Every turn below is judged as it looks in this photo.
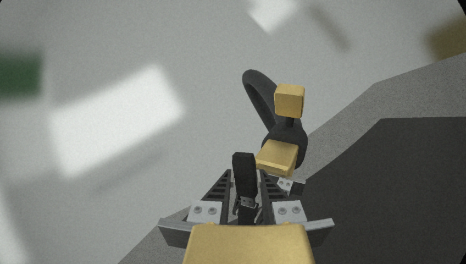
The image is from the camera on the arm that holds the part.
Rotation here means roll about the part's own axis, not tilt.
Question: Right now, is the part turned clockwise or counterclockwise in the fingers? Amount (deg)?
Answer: Clockwise, 24.2 degrees
